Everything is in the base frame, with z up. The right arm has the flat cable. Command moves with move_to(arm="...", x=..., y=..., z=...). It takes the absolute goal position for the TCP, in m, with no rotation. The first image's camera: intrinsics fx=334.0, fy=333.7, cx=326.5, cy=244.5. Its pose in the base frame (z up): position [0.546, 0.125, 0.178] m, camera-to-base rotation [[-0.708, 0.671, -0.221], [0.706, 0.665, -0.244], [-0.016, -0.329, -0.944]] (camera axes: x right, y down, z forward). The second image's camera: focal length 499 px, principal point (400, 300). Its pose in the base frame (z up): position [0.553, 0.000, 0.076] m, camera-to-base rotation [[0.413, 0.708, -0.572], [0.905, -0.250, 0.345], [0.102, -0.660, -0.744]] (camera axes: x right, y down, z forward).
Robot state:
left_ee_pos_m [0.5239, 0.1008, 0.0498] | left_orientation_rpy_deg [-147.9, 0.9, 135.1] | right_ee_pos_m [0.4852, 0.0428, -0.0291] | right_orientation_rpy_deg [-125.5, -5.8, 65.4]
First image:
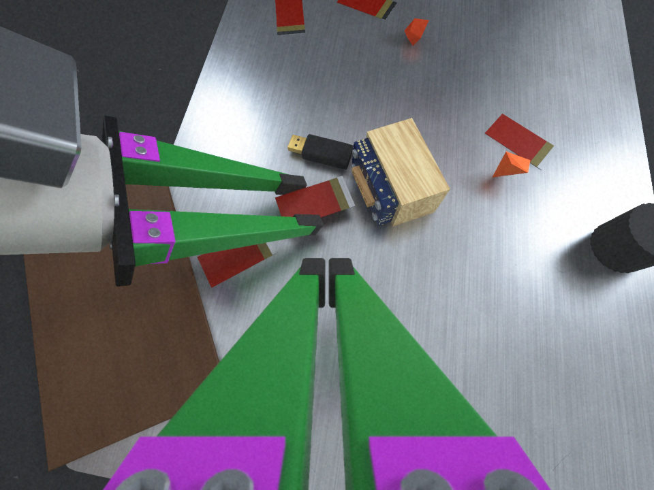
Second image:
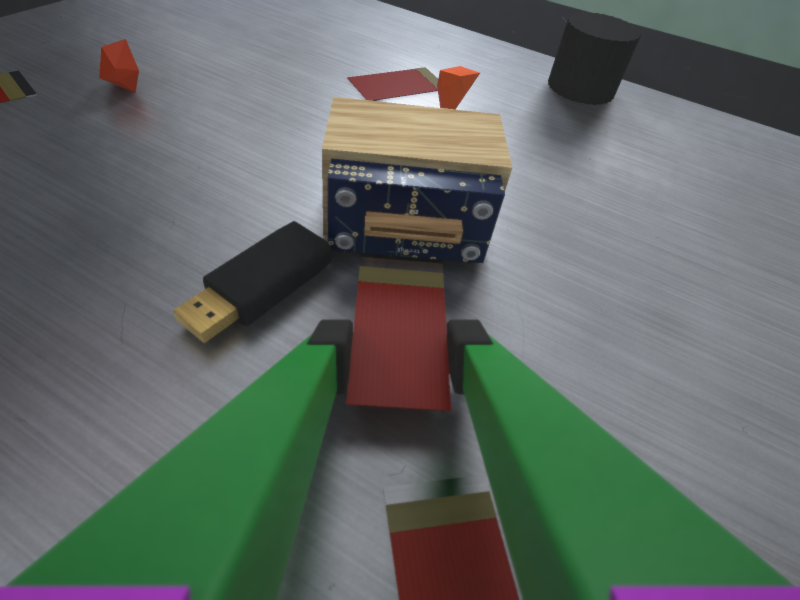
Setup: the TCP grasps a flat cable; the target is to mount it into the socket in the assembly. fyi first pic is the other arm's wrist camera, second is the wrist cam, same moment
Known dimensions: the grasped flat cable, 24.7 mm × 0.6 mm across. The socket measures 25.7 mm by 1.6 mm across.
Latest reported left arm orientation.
[-147.9, 0.9, 135.1]
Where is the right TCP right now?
[0.4852, 0.0428, -0.0291]
